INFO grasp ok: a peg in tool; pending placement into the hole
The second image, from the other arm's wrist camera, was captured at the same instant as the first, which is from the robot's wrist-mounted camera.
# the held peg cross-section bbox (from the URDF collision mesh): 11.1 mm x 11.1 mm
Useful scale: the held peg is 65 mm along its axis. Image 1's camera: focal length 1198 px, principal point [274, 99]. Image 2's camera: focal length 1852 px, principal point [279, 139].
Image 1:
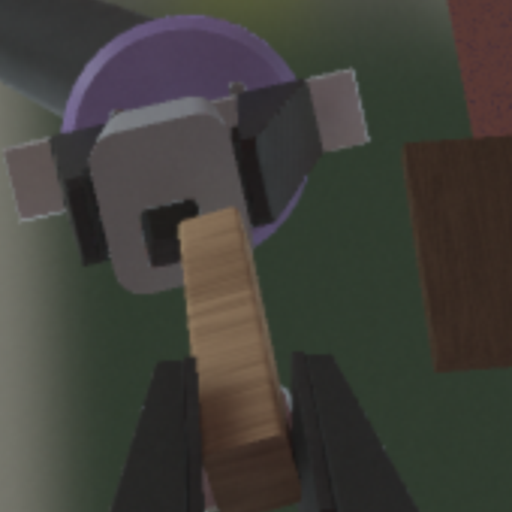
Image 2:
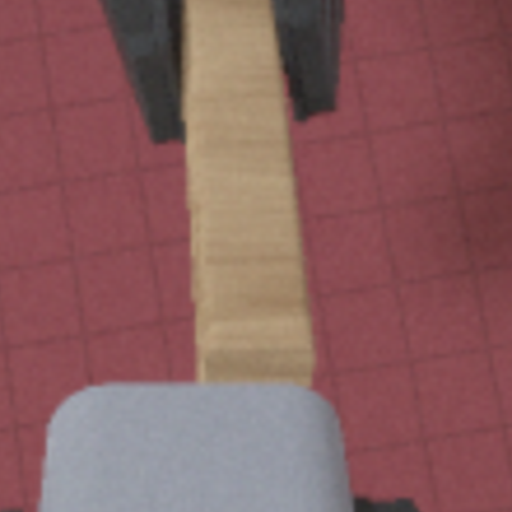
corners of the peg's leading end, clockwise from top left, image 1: [177, 222], [237, 205], [253, 258], [194, 276]
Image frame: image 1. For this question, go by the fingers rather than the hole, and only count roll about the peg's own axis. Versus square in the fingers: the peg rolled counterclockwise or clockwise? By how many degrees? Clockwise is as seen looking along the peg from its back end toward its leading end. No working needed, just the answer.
15° counterclockwise
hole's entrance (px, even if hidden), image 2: [184, 477]
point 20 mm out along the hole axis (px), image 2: [183, 369]
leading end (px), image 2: [257, 384]
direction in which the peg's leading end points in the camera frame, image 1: [-0.12, -0.36, 0.93]
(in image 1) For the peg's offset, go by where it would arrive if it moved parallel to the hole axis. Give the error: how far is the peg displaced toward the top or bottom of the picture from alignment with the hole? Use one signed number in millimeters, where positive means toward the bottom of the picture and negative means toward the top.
-1.7 mm
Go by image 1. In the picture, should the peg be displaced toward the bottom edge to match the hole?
Yes
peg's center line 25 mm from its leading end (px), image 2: [243, 218]
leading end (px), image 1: [215, 241]
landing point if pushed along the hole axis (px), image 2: [264, 477]
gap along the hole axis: 17.0 mm
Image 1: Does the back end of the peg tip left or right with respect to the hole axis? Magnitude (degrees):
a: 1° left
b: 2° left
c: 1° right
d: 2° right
d
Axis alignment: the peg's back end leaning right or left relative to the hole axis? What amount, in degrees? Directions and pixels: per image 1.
2° right
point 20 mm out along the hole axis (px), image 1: [174, 254]
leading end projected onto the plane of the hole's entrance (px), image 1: [212, 224]
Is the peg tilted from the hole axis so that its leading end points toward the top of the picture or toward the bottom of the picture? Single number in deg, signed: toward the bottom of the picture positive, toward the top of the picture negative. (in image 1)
-17
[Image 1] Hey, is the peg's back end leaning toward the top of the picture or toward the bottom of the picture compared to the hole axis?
down
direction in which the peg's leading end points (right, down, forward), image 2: [0.07, 0.65, -0.76]
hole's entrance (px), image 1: [173, 233]
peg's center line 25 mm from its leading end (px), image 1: [227, 314]
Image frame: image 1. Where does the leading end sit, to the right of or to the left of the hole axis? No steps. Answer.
right
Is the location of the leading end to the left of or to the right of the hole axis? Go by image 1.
right
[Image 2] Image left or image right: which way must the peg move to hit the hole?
Image left
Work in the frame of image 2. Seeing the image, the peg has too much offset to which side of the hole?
The right
